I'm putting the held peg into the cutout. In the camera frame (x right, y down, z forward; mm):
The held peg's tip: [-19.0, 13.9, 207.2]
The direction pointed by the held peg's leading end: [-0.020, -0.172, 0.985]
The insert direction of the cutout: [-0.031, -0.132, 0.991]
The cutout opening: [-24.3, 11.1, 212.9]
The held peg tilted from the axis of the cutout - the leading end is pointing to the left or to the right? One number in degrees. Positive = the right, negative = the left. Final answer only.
1
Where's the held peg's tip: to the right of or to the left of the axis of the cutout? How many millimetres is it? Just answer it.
Right, 5.1 mm
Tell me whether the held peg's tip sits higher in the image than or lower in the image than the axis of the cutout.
Lower
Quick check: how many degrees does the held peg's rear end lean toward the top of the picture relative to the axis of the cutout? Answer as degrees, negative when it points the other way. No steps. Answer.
-2
